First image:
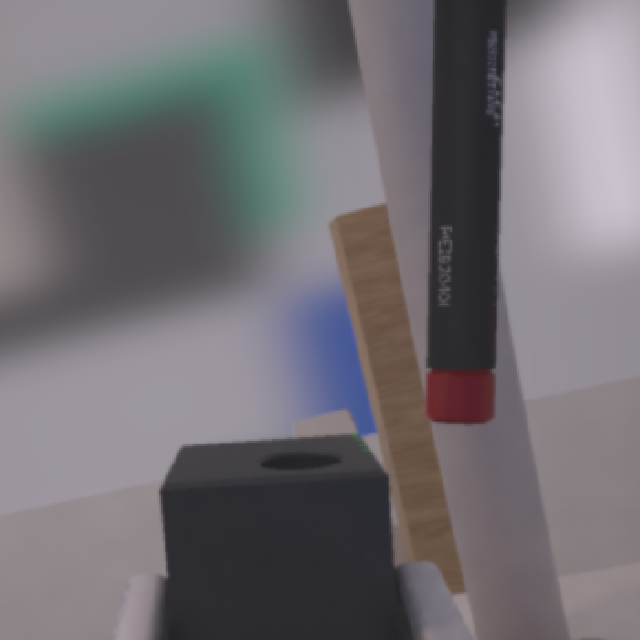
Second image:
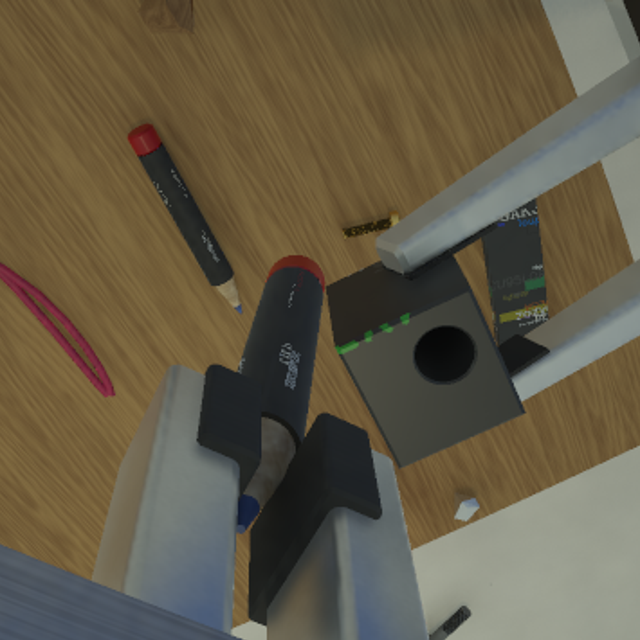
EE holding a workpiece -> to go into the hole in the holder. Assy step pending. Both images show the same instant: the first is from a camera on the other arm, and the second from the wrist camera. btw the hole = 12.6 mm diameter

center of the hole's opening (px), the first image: (300, 459)
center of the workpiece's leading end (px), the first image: (459, 421)
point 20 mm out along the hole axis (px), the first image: (291, 331)
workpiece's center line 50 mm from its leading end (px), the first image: (466, 129)
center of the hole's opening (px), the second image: (445, 355)
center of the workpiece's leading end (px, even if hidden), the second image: (296, 281)
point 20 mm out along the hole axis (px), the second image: (461, 398)
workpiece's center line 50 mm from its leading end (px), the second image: (274, 377)
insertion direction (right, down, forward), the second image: [0.00, -0.52, 0.85]
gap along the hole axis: 0.6 mm
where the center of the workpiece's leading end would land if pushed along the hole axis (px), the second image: (296, 280)
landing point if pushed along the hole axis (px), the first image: (459, 425)
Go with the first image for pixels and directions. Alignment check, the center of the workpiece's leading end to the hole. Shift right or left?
left
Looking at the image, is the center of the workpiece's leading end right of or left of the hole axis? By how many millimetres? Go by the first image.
right, 25.4 mm
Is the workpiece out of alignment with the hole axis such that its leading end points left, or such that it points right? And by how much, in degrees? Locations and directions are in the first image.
left, 4°
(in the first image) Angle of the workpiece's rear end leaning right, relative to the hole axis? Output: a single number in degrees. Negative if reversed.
4
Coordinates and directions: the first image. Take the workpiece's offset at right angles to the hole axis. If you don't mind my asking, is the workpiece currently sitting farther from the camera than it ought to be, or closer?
farther
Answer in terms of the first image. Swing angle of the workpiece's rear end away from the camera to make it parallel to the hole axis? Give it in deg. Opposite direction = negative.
-4
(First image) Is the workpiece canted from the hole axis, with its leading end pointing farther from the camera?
no
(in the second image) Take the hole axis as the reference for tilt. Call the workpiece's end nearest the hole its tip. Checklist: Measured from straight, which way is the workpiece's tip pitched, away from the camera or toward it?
The tip is pitched 4° away from the camera.
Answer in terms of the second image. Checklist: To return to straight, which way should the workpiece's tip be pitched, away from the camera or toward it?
The tip should be pitched 4° toward the camera.
